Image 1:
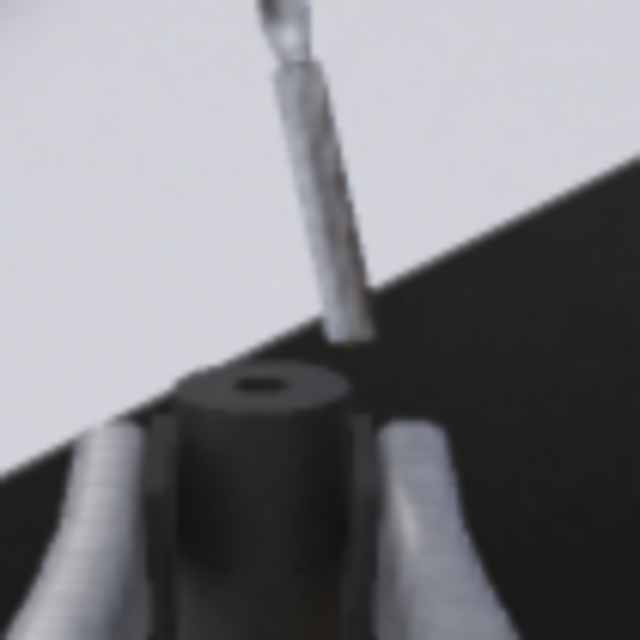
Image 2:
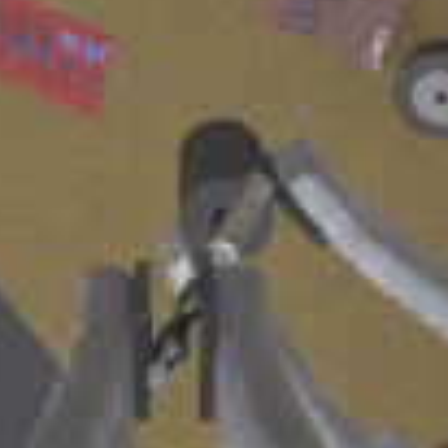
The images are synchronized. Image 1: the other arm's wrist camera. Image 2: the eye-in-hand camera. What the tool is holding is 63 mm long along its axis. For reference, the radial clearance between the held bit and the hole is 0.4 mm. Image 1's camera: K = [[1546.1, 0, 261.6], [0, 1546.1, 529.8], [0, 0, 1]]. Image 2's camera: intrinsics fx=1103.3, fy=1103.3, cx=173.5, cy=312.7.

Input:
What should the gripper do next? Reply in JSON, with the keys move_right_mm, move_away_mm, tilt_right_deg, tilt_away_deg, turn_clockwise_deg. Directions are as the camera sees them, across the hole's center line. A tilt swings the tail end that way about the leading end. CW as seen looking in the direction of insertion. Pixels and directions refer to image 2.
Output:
{"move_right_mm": -6.4, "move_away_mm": 8.6, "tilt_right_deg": 16, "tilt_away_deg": 2, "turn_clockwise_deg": 0}
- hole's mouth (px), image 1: (261, 385)
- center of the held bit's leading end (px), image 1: (355, 340)
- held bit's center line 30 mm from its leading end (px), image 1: (292, 48)
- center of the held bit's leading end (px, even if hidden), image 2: (257, 184)
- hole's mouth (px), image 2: (226, 222)
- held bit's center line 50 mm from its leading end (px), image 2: (183, 325)
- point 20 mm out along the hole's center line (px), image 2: (232, 274)
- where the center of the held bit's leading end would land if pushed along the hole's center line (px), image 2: (256, 176)
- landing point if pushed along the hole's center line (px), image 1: (355, 373)
